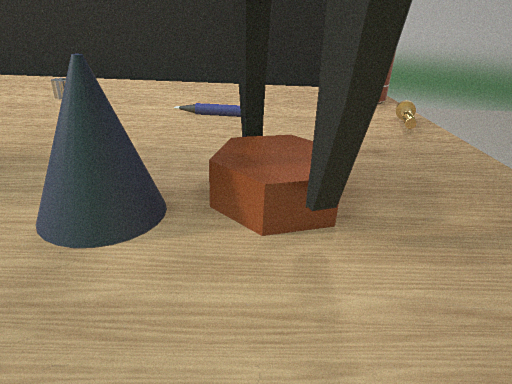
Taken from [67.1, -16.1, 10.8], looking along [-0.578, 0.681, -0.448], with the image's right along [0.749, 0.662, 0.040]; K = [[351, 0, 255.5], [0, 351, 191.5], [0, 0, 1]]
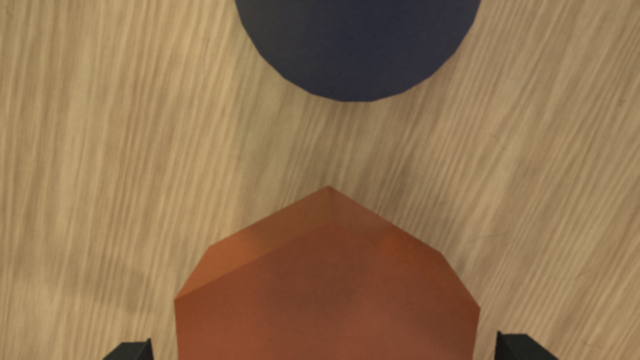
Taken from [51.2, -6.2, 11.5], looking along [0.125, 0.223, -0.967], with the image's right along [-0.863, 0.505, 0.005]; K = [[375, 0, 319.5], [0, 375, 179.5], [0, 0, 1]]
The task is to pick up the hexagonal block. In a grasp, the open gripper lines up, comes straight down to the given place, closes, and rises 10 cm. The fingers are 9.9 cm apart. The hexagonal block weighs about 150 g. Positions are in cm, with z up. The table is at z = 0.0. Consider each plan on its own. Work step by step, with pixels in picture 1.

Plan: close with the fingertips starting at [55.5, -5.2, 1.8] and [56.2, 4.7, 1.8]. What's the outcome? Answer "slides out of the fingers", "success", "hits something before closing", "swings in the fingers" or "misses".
Open fingertips: [220, 209] and [331, 163]
Their height above the table: 1.8 cm
Way in: clear.
The fingers overlap it by 1.4 cm from their tips.
Width at the pads: 7.7 cm
Once gripped, the pads press on it head-on.
Weight: about 150 g
Center of mass: [278, 178], 1.1 cm horizontally from the middle of where it's gripped
The pads can hold that.
Answer: success

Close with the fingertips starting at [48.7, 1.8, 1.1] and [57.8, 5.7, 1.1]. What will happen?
Open fingertips: [225, 155] and [356, 175]
Their height above the table: 1.1 cm
Way in: clear.
The fingers overlap it by 2.1 cm from their tips.
They meet a corner or a slope.
That's too steep for friction to hold.
Answer: It slips out as the fingers close.
